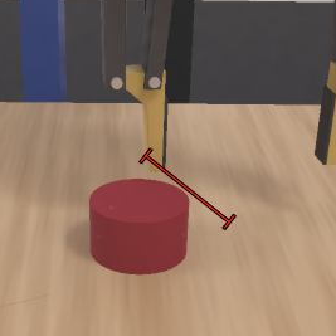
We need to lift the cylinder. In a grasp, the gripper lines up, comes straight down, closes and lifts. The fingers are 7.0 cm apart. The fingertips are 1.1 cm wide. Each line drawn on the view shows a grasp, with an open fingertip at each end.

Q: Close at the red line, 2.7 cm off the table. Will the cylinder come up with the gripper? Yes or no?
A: No
